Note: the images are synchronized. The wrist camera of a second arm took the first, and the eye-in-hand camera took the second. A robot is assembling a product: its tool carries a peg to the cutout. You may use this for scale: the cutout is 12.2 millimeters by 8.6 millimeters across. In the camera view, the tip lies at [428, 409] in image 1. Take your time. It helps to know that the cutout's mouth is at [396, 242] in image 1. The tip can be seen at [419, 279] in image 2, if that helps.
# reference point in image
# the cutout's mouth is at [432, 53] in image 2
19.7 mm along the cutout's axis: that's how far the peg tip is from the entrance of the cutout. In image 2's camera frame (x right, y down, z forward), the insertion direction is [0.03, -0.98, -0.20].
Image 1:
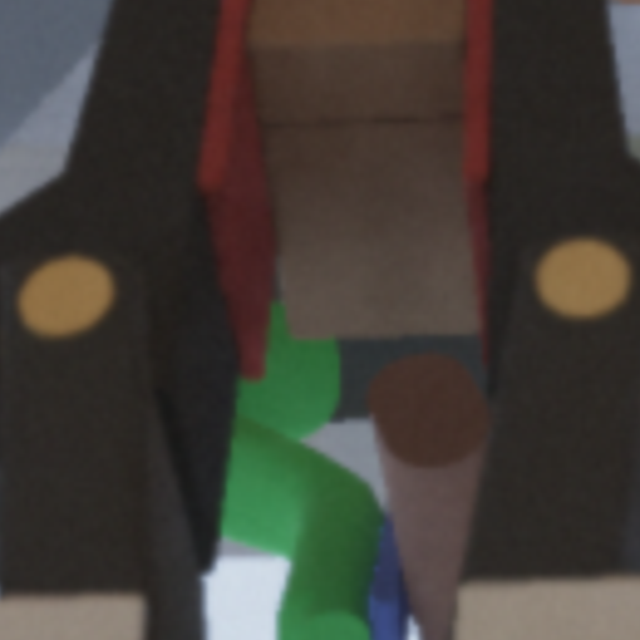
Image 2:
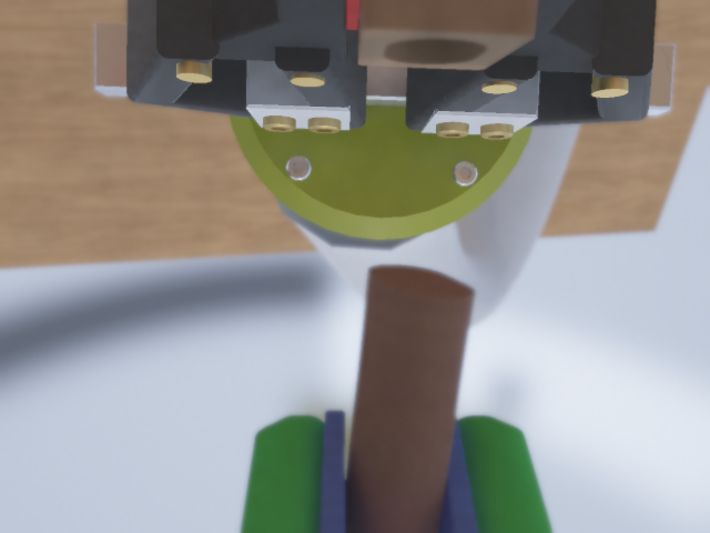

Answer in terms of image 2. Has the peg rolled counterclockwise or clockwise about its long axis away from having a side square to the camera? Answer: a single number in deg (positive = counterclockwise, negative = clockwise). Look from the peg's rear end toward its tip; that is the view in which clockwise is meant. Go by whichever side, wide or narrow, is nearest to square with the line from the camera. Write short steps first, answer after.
Across its tip, its midline runs from [380, 279] to [456, 279]
Square to the camera, that would run from [376, 273] to [463, 285]
So it's rolled about 32° clockwise
Answer: -32
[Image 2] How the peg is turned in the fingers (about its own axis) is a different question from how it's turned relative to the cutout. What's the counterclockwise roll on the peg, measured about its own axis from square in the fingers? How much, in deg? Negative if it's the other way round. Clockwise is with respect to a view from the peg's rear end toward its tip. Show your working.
Across its tip, its midline runs from [380, 279] to [456, 279]
Square in the fingers, that would run from [376, 275] to [462, 283]
So it's rolled about 22° clockwise
Answer: -22
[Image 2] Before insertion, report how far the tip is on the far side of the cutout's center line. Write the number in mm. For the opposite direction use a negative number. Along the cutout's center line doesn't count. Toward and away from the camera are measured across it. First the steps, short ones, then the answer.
Image 2: tip at [419, 279], cutout at [432, 53]
Image 1: tip at [428, 409], cutout at [396, 242]
Let g be the gap along the axis, d the offset away from image 2's camera, and s the offset to the right in image 2
s ≈ 0.0 mm
In image 2 it looks 18.8 mm out along the axis: 0.98 g + 0.17 d = 18.8
In image 1 it looks 11.9 mm out along the axis: 0.72 g + 0.67 d - 0.19 s = 11.9
Solving: g = 19.8 mm, d = -3.5 mm
Answer: -3.5
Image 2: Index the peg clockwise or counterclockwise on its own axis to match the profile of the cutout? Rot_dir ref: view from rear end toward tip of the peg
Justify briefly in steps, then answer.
Across its tip, its midline runs from [380, 279] to [456, 279]
Matched to the cutout, that would run from [376, 275] to [462, 283]
So it's rolled about 22° clockwise
Answer: counterclockwise
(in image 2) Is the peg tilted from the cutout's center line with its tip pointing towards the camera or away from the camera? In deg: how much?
towards, 1°
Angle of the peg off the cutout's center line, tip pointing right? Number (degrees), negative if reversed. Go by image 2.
+4
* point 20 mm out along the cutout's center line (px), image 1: [419, 449]
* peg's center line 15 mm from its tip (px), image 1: [455, 550]
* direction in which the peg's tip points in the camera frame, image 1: [-0.11, -0.85, -0.52]
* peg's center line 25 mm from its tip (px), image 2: [387, 521]
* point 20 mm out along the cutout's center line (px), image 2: [420, 274]
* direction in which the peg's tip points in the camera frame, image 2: [0.10, -0.97, -0.22]
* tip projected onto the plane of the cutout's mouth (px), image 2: [433, 45]
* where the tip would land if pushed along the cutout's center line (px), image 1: [406, 206]
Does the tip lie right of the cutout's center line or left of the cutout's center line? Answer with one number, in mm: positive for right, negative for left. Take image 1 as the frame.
+0.9
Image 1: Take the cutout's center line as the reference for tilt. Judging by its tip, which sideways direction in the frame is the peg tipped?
Left
